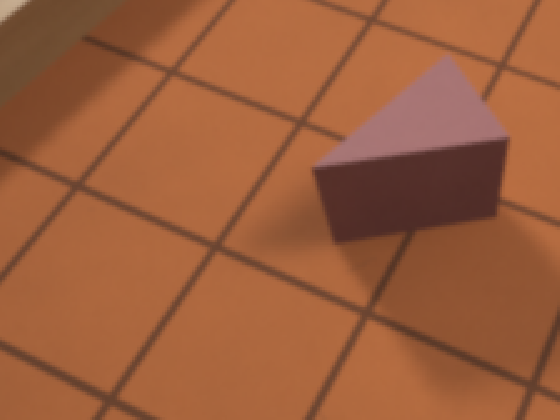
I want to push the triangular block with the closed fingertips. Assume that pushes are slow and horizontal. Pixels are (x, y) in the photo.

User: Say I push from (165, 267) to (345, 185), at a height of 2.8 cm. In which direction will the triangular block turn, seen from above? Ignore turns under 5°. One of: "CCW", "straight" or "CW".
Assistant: straight

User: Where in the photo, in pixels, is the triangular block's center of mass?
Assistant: (426, 163)

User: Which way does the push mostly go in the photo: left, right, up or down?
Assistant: right
